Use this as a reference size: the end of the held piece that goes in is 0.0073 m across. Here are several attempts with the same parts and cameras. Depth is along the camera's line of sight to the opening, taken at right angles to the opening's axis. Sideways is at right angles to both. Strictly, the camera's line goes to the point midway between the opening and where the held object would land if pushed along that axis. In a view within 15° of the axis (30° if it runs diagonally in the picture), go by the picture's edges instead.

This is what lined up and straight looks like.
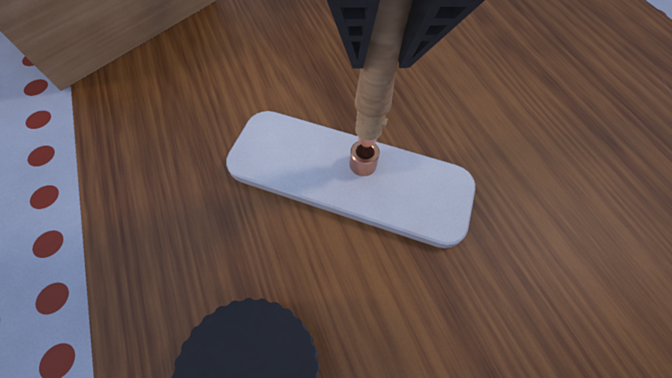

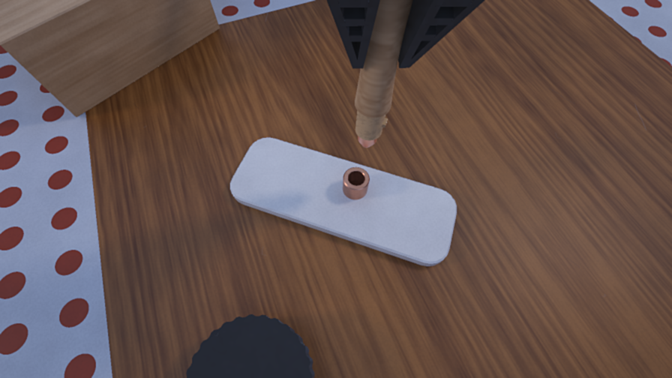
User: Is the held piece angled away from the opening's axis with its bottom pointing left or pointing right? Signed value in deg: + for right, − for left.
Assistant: 0
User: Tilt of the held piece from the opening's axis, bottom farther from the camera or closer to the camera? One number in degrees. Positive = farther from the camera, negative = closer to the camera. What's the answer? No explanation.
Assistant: 0
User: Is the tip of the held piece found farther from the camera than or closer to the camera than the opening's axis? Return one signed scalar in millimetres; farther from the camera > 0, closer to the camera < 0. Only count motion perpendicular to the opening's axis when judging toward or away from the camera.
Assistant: +3.3
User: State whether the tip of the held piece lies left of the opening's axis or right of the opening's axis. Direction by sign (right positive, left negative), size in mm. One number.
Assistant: +2.0
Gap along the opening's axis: 21.7 mm

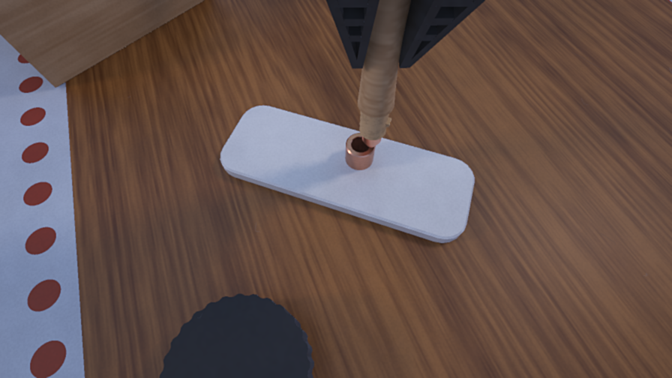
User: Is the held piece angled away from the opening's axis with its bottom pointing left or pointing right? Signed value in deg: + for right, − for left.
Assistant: +1
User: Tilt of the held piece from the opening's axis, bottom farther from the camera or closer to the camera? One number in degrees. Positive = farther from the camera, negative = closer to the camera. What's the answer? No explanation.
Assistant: 0
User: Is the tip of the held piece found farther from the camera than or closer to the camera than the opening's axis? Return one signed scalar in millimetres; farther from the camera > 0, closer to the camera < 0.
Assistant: -0.1
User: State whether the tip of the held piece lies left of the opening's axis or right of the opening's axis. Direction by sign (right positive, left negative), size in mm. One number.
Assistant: +4.0
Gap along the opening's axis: 1.2 mm

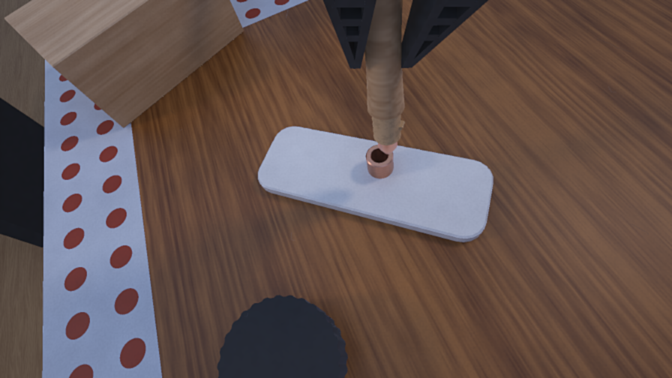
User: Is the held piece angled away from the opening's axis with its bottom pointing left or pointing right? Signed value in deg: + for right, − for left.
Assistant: 0
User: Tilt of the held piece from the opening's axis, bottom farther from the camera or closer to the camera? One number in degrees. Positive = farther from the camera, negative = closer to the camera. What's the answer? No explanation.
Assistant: -4
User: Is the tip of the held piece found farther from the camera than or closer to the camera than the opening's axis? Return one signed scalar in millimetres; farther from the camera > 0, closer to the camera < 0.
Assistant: -6.8
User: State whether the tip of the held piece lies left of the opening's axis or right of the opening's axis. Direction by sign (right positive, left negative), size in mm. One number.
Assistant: +3.5
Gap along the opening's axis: 13.0 mm

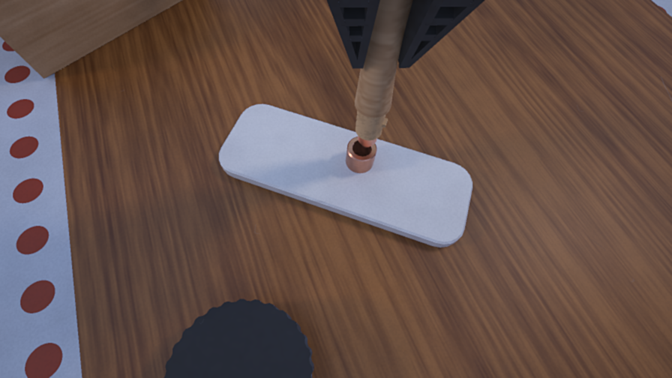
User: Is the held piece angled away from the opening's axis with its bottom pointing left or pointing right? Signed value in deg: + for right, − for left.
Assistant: +2
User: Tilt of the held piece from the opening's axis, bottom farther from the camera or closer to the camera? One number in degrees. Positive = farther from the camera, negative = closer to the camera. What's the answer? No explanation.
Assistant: -2
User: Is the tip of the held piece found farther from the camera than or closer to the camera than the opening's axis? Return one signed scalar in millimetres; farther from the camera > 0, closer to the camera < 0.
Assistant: +0.9
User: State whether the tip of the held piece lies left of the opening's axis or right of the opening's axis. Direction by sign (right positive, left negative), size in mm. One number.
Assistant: +1.3
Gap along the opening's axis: 1.8 mm

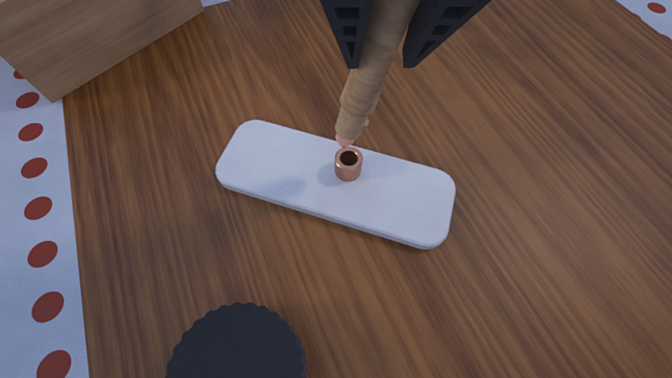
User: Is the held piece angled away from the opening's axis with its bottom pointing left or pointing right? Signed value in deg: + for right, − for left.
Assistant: -10
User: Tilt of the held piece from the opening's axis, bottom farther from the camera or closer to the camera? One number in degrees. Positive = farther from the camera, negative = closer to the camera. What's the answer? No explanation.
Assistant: -1
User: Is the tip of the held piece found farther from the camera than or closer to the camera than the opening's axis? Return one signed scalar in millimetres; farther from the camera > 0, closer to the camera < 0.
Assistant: -1.0
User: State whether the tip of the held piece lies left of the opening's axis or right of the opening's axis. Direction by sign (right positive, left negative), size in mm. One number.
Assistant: -2.8
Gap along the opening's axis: 11.3 mm

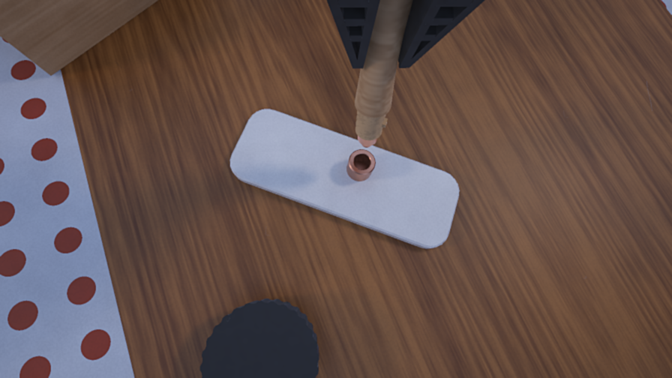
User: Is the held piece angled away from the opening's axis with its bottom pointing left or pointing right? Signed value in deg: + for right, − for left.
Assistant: +7
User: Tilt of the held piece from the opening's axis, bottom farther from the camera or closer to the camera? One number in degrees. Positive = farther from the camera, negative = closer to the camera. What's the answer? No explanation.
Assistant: -10
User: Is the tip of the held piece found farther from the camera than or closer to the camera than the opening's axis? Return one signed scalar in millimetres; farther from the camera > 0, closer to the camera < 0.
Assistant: +1.2
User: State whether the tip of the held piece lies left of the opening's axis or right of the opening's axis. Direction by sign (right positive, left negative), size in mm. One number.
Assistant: -1.0
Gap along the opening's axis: 15.3 mm
